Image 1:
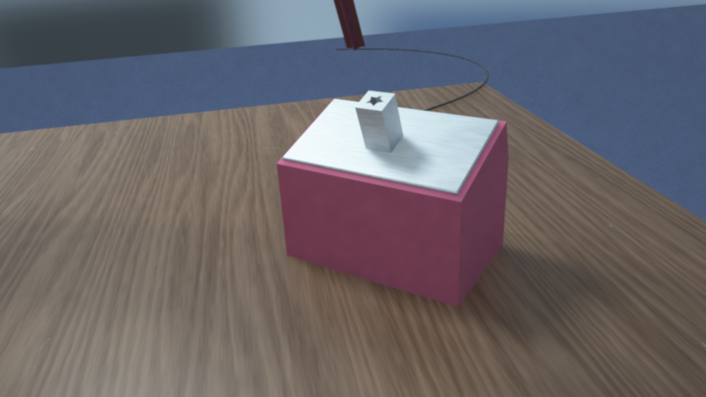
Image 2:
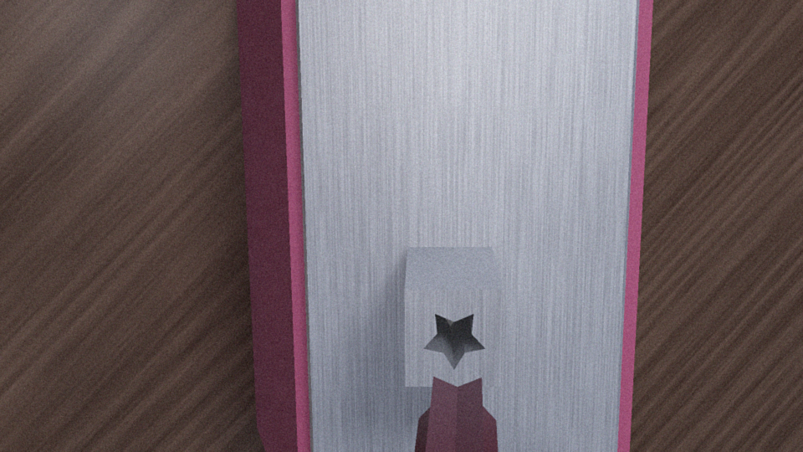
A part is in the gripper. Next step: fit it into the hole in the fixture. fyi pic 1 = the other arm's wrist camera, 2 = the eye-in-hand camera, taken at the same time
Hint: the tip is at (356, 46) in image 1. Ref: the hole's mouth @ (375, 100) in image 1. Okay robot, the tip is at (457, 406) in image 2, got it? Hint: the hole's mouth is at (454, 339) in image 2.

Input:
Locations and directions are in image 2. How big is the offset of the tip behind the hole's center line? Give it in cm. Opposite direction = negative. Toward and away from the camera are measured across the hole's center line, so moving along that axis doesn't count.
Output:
-0.28
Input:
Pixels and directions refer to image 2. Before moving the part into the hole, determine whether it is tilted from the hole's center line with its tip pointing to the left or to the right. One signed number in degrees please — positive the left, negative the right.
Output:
-3
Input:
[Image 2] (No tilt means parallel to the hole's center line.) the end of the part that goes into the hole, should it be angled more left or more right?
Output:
left
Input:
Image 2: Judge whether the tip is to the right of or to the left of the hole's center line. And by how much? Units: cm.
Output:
0.04 cm left
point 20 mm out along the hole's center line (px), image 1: (366, 65)
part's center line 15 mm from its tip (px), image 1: (349, 17)
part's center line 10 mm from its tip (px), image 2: (456, 446)
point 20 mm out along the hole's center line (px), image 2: (459, 392)
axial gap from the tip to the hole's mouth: 3.04 cm
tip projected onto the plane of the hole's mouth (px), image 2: (450, 321)
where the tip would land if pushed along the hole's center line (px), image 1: (369, 100)
